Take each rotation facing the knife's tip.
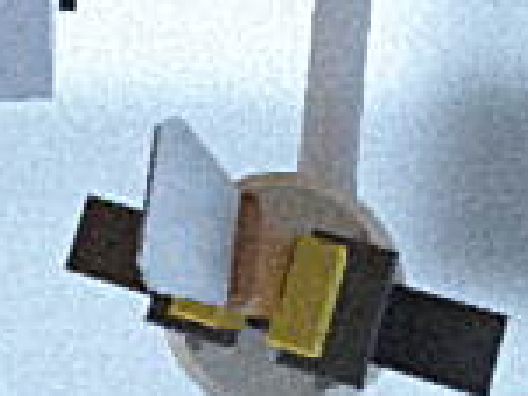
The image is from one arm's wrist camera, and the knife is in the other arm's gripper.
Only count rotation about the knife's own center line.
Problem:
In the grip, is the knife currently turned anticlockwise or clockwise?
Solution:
Anticlockwise
